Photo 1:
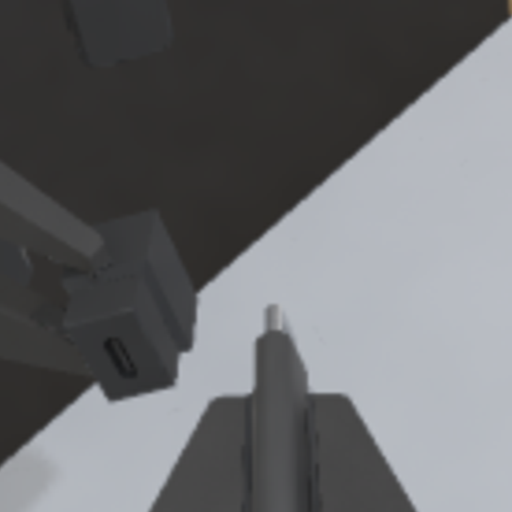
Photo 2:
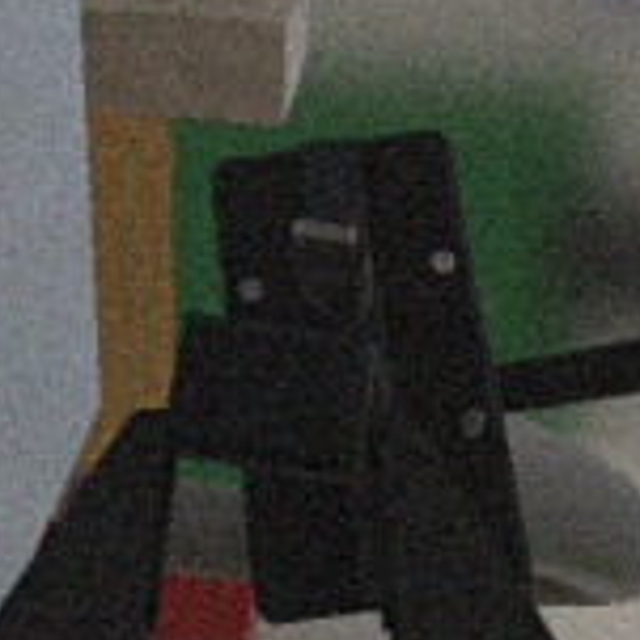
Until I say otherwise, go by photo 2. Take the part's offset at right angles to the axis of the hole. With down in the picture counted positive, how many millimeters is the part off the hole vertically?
-24.4 mm
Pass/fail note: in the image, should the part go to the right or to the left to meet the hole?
To the left
